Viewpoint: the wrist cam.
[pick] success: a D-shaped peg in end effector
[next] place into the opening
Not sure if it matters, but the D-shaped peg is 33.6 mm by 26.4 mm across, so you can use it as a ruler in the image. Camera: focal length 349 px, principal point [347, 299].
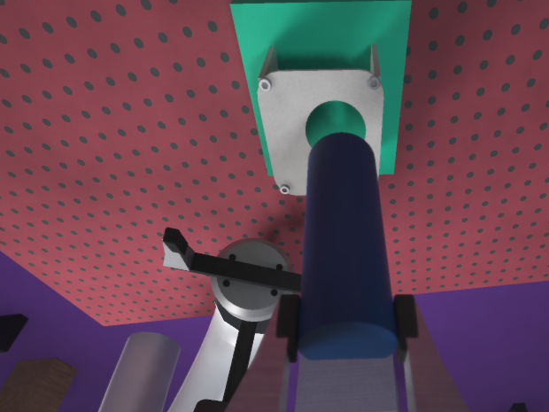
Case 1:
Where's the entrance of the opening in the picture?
[335, 132]
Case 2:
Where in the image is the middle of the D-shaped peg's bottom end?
[341, 164]
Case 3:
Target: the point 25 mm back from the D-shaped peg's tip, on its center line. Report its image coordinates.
[342, 197]
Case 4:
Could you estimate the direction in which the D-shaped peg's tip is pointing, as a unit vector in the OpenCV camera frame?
[-0.03, -0.83, 0.56]
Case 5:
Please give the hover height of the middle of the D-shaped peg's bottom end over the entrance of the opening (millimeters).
32.7
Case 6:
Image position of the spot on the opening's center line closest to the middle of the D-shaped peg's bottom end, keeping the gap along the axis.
[334, 166]
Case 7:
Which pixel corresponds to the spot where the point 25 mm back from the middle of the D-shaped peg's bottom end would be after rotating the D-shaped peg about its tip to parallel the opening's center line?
[341, 195]
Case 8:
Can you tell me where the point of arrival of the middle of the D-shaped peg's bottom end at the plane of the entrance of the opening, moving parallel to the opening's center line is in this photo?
[342, 130]
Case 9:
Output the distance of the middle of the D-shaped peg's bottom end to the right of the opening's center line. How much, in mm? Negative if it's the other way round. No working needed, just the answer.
3.6
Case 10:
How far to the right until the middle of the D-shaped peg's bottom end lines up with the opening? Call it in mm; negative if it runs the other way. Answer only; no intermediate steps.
-3.6
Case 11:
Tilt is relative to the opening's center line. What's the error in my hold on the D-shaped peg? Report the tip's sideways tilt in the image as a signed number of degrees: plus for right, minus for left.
-2°
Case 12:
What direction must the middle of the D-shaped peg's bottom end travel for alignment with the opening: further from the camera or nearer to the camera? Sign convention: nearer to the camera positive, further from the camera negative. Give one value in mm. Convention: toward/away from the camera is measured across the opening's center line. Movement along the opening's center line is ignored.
-1.2
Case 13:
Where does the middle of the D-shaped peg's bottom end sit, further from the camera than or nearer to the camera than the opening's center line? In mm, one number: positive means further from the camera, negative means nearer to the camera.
-1.2
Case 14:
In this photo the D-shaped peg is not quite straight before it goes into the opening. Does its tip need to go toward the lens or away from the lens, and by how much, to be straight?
Away from the lens, 2°
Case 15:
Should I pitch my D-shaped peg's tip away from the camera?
Yes.
